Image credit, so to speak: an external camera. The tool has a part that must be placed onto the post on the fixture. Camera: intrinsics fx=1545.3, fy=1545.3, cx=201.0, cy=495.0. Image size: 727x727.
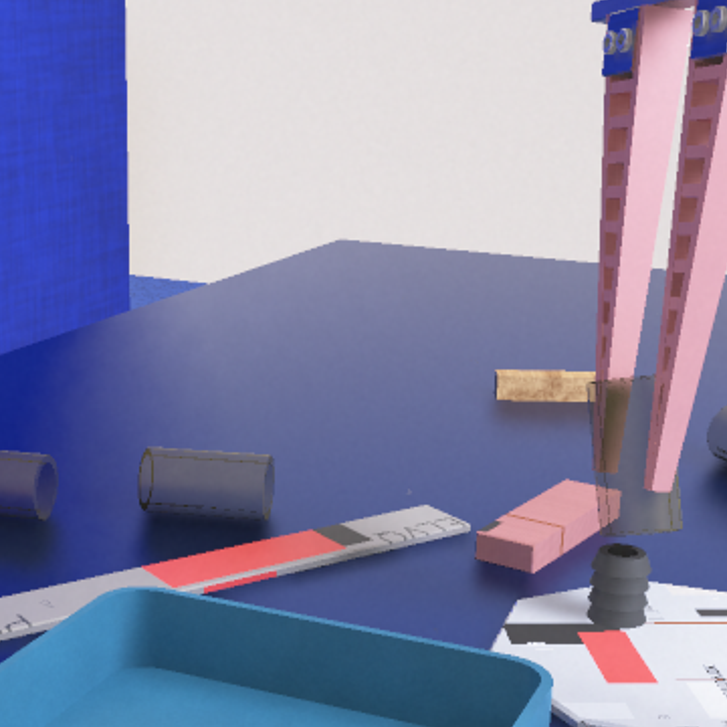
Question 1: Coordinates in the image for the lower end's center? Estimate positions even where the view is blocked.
[641, 532]
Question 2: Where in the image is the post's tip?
[622, 551]
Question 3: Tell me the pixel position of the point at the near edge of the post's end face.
[621, 559]
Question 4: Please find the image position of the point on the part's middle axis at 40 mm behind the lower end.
[627, 383]
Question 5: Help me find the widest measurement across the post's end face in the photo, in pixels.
47 px
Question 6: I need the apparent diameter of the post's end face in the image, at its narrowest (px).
16 px
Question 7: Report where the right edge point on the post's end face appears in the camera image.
[646, 554]
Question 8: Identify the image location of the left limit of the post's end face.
[598, 549]
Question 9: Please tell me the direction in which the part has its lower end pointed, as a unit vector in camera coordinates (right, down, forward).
[0.09, 1.00, 0.00]
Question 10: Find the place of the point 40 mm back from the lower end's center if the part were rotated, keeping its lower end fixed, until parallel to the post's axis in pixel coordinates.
[655, 388]
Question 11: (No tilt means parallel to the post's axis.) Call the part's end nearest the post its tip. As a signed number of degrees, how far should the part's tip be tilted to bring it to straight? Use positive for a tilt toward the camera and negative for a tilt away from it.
-16°
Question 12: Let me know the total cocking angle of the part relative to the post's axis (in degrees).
19°
